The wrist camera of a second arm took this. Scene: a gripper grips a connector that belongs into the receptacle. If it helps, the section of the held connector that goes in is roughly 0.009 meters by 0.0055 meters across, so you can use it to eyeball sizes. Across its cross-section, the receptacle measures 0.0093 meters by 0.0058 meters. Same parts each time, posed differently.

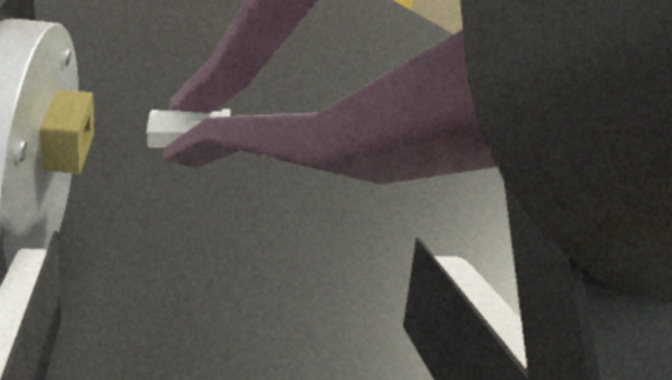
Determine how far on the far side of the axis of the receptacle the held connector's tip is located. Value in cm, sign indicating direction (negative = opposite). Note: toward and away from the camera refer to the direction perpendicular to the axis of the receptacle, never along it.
0.36
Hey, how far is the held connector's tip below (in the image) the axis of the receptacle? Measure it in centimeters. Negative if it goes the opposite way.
-0.29
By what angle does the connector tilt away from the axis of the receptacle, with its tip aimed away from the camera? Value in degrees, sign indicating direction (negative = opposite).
3
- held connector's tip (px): [149, 128]

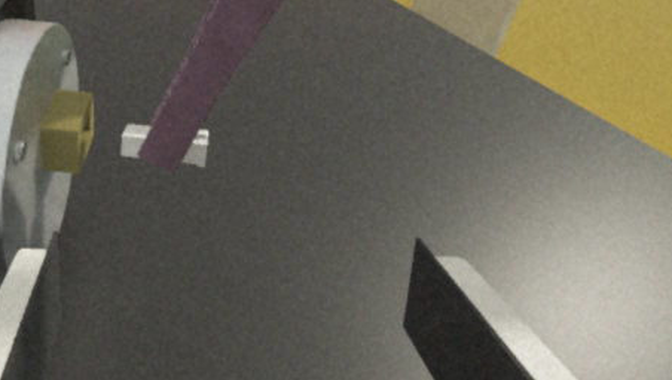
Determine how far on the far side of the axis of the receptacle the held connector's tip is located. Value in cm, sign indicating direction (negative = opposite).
-0.13
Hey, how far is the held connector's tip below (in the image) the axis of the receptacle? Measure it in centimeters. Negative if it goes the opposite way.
0.06
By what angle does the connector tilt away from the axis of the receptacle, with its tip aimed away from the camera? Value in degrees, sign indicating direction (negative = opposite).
0
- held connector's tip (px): [124, 139]

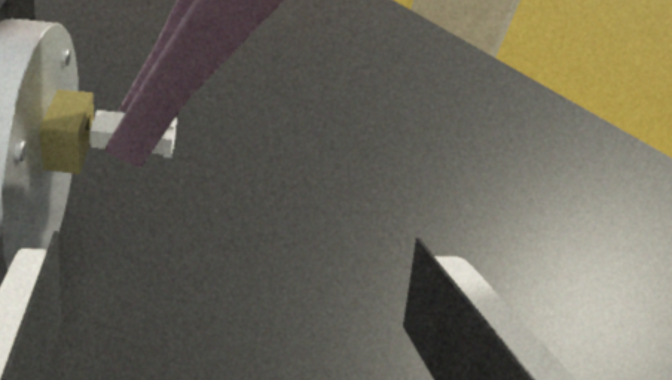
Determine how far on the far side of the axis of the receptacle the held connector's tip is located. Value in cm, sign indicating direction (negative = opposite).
0.08
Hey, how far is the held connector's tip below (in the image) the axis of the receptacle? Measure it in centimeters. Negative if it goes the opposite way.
-0.13
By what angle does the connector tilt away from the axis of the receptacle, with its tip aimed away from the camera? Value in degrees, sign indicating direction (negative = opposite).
1
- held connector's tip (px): [93, 128]

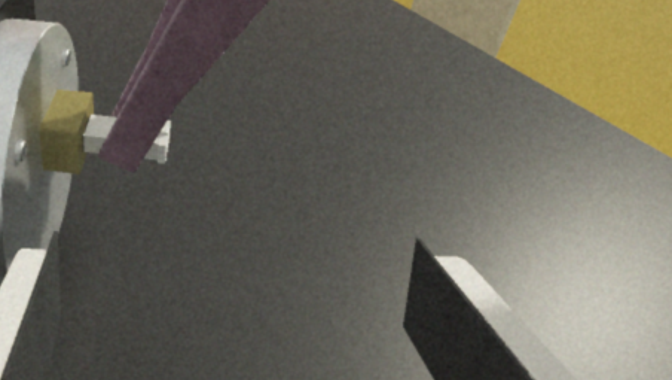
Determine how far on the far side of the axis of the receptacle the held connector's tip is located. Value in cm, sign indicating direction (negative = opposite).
0.00
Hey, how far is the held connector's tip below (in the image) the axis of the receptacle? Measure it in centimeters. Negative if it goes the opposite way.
0.00
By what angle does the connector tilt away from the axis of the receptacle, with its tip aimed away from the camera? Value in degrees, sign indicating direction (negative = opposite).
0
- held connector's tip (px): [86, 132]
